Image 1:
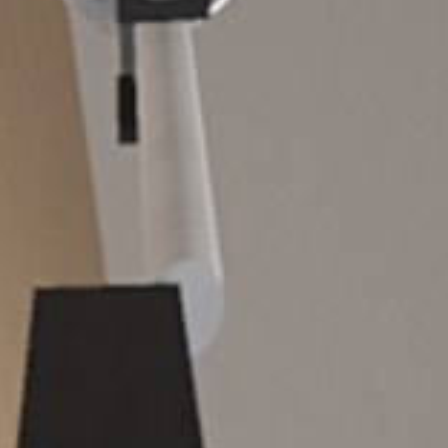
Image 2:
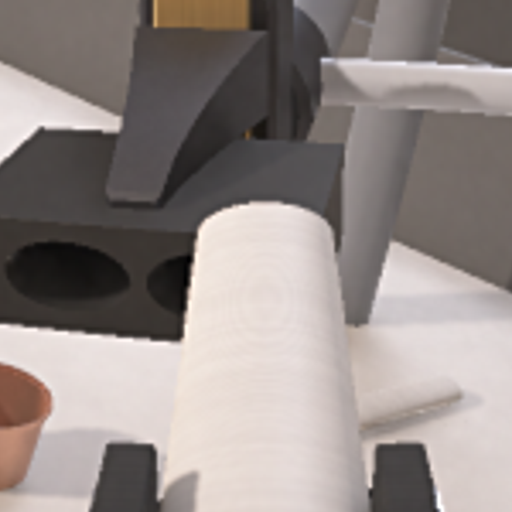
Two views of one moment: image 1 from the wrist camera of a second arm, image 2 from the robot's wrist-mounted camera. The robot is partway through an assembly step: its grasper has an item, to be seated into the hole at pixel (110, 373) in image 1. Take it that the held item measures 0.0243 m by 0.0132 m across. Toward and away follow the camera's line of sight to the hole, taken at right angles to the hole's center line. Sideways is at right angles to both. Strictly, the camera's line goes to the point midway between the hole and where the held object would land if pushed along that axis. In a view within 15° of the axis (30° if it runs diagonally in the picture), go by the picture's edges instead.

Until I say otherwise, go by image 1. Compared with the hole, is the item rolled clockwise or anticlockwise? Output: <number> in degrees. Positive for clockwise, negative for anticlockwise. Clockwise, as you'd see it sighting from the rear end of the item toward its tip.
0
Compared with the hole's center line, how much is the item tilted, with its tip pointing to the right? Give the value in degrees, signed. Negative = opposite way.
-2
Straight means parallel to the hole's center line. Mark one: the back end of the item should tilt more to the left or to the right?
left
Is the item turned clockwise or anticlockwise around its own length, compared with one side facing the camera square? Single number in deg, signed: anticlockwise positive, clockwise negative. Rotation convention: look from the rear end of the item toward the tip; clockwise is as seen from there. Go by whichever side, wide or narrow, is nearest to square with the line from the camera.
8
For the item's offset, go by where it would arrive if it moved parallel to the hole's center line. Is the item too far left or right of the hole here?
right
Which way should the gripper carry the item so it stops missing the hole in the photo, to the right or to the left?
It should carry it to the left.
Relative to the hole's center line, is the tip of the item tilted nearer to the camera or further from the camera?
Further
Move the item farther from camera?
Yes
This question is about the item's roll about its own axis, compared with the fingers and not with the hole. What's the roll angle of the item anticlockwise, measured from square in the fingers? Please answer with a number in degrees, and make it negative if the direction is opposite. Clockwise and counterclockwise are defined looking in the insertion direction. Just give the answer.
0
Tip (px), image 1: (184, 314)
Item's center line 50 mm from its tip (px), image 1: (170, 146)
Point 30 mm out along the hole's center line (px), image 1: (108, 281)
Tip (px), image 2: (265, 237)
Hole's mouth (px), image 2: (213, 289)
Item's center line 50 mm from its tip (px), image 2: (265, 381)
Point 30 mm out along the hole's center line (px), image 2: (175, 371)
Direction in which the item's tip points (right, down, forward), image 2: [0.00, -0.30, 0.96]
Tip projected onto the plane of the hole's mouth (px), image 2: (268, 230)
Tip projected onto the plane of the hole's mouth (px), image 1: (186, 324)
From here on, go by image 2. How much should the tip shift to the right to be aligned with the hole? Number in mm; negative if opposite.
-5
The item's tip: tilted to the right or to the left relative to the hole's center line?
Left
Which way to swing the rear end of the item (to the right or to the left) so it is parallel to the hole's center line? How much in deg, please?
Left, 9°
